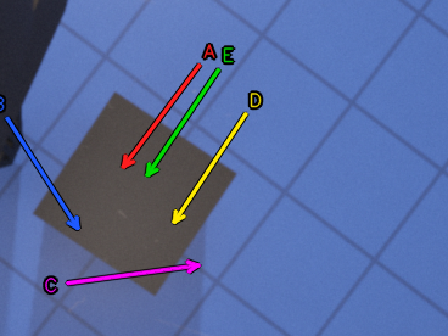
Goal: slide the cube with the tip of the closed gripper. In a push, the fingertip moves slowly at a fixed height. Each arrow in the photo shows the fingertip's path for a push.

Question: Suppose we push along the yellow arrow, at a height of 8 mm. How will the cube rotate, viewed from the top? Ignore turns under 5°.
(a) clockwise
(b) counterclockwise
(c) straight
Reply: a
